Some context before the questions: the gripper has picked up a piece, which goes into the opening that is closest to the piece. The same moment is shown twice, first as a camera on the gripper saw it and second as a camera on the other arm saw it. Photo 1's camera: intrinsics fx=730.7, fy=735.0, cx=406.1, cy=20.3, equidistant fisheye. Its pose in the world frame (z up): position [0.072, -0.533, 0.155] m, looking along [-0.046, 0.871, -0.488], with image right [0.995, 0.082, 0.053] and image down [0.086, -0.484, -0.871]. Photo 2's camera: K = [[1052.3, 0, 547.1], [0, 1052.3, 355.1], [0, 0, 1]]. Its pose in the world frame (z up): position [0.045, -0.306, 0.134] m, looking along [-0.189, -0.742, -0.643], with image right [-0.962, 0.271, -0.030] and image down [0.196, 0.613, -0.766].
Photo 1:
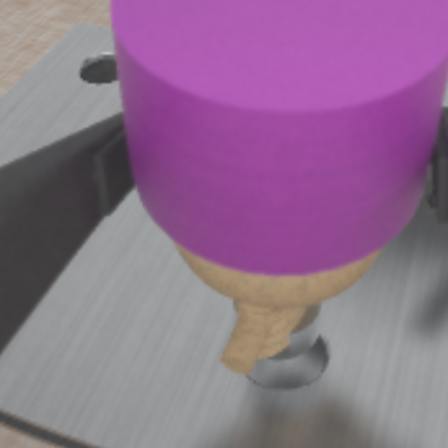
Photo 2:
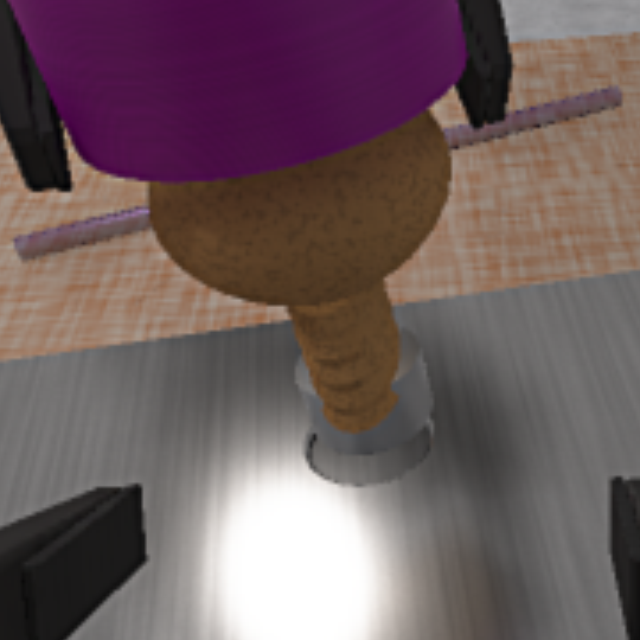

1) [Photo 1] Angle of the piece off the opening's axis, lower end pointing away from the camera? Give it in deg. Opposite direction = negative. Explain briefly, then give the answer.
Lower end at (277, 325)
50 mm back along its center line: (278, 179)
If it were straight, that would be at (260, 160)
The difference has a component of 19.0 px closer to the camera
At about 3.62 px/mm, that's 19.0 / 3.62 = 5.2 mm
Its upper end leans asin(5.2 / 50) = 6° that way, so its lower end points farther from the camera
So: +6
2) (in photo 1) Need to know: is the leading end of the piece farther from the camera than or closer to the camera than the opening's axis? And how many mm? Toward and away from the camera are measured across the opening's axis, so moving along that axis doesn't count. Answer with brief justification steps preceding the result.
Photo 1: lower end at (277, 325), opening at (283, 351)
Photo 2: lower end at (375, 416), opening at (369, 438)
Let g be the gap along the axis, d the offset away from photo 1's camera, and s the offset to the right in photo 1
s ≈ -0.7 mm
In photo 1 it looks 6.2 mm out along the axis: 0.57 g + 0.82 d = 6.2
In photo 2 it looks 3.3 mm out along the axis: 0.73 g - 0.65 d - 0.21 s = 3.3
Solving: g = 6.8 mm, d = 2.8 mm
So: Farther, 2.8 mm
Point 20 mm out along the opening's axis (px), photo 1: (277, 299)
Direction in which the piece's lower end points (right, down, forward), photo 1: [-0.13, 0.82, 0.56]
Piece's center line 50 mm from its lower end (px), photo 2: (287, 131)
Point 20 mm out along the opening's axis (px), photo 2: (351, 346)
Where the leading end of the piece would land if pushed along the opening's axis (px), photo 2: (380, 446)
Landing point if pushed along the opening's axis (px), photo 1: (279, 342)
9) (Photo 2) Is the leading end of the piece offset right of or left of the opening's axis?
Right
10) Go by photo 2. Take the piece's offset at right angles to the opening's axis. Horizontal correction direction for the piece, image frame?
left
